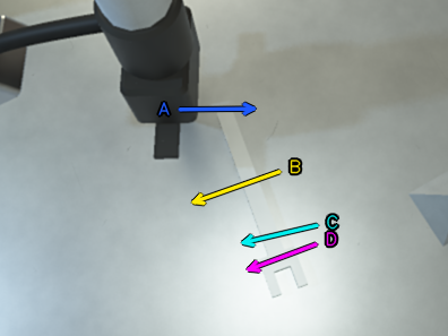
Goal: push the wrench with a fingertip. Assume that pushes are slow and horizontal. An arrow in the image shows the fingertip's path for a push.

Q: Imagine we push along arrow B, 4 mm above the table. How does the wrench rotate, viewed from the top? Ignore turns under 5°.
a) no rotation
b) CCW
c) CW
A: b
